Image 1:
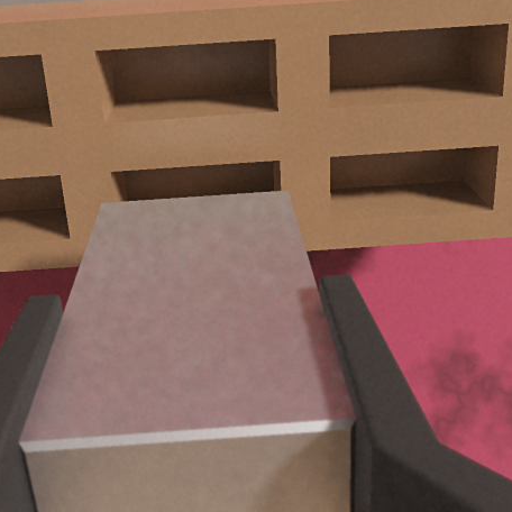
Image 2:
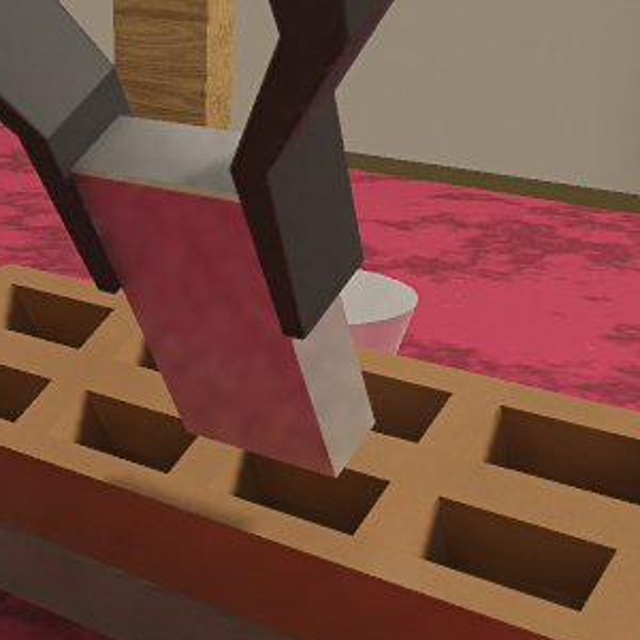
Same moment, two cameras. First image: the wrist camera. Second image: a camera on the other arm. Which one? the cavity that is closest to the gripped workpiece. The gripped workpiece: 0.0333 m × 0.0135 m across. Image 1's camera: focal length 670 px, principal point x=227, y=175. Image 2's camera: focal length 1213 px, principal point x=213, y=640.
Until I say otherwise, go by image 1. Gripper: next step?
It's lined up and straight, so guide it straight in.
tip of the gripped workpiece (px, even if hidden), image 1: x=197, y=229
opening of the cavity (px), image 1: x=198, y=198
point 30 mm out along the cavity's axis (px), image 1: x=195, y=268
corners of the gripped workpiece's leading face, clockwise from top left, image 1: x=106, y=204, x=284, y=192, x=286, y=252, x=114, y=264
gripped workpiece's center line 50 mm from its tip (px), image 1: x=194, y=425
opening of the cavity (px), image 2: x=296, y=484
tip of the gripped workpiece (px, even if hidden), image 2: x=279, y=430
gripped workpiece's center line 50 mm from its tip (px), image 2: x=196, y=203
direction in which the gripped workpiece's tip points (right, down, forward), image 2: [0.29, 0.55, 0.79]
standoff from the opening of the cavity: 14.9 mm
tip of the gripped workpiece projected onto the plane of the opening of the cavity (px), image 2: x=297, y=484
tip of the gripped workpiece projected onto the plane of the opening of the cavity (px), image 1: x=198, y=198
